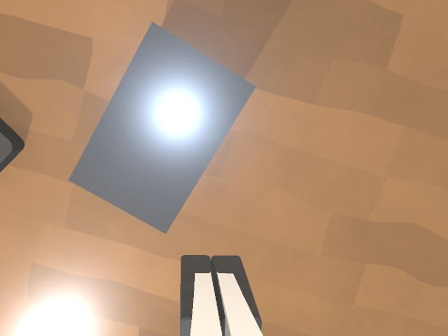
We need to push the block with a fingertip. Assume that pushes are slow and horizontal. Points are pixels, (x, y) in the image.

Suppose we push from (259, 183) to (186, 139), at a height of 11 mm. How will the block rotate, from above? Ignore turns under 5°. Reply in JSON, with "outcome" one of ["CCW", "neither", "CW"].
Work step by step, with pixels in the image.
In the image, it goes mostly left.
The center of mass is at (163, 130).
The push's line passes through the center of mass.
Pushing left, through the center of mass, slides it with almost no turn.
Answer: {"outcome": "neither"}
